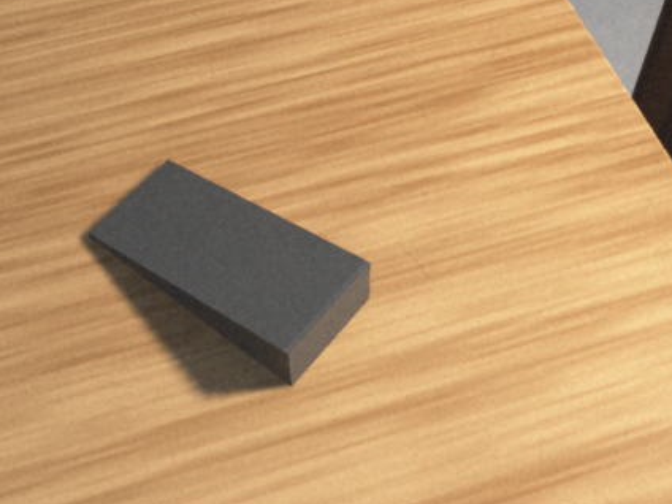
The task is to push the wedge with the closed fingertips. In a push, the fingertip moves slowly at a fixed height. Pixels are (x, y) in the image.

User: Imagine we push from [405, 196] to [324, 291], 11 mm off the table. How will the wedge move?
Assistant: It slides, and turns clockwise by about 15° (seen from above).
